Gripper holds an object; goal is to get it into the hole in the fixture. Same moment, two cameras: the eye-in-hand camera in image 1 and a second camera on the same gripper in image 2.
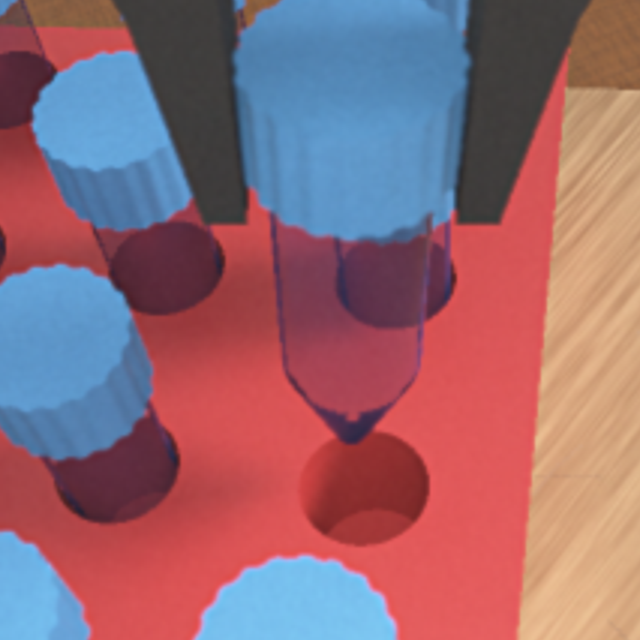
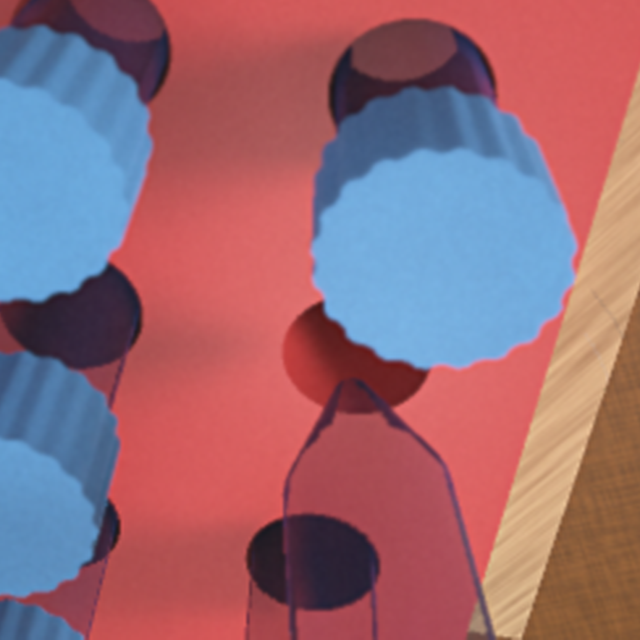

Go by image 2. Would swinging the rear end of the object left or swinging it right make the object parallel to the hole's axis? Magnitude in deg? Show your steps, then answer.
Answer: Tip at [351, 393]
20 mm back along its center line: [375, 540]
If it were straight, that would be at [356, 552]
The difference has a component of 19.4 px right
At about 10.99 px/mm, that's 19.4 / 10.99 = 1.8 mm
Its rear end leans asin(1.8 / 20) = 5° that way, so its tip points left
=> Left, 5 deg
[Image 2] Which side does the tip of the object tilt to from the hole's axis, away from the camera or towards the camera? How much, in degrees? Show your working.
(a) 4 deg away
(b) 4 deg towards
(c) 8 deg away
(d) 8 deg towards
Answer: Tip at [351, 393]
20 mm back along its center line: [375, 540]
If it were straight, that would be at [356, 552]
The difference has a component of 11.1 px towards the camera
At about 8.05 px/mm, that's 11.1 / 8.05 = 1.4 mm
Its rear end leans asin(1.4 / 20) = 4° that way, so its tip points away from the camera
=> a
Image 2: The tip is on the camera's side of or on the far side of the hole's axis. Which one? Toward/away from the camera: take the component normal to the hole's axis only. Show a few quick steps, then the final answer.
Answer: Image 2: tip at [351, 393], hole at [356, 356]
Image 1: tip at [351, 431], hole at [363, 486]
Let g be the gap along the axis, d the offset away from image 2's camera, and s the offset to the right in image 2
s ≈ -0.8 mm
In image 2 it looks 4.0 mm out along the axis: 0.65 g + 0.76 d = 4.0
In image 1 it looks 7.3 mm out along the axis: 0.5 g - 0.87 d - 0.06 s = 7.3
Solving: g = 9.5 mm, d = -2.9 mm
=> Camera's side
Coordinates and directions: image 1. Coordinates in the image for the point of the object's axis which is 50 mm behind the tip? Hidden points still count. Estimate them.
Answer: [351, 96]
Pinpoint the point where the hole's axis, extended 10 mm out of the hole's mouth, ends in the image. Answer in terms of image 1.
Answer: [358, 448]
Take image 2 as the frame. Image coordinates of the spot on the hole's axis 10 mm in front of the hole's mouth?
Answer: [359, 417]
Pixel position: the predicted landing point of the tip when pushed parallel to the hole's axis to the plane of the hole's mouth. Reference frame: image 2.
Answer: [349, 336]
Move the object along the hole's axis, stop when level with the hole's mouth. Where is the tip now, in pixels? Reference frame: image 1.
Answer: [357, 468]
